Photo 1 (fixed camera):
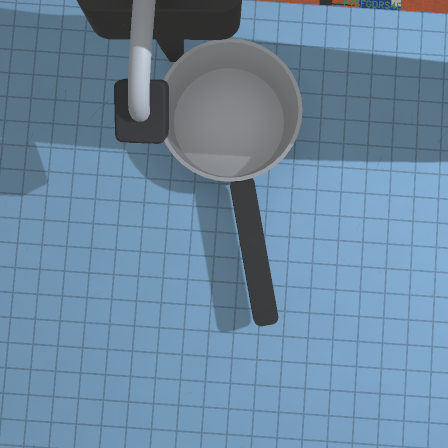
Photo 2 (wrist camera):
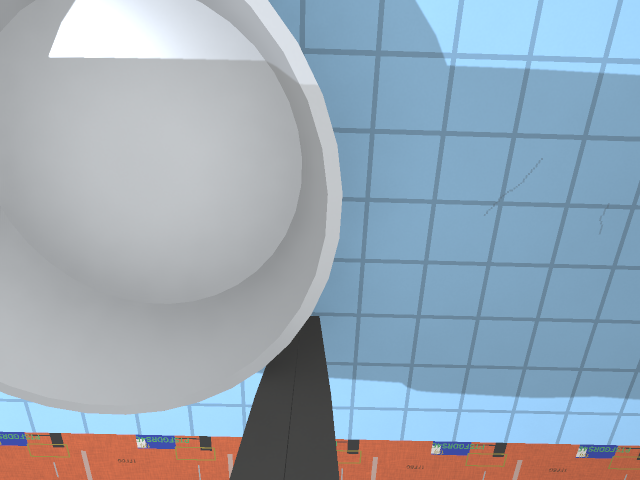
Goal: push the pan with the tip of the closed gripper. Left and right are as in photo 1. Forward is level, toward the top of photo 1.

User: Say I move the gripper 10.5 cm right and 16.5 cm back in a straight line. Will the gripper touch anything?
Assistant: Yes.
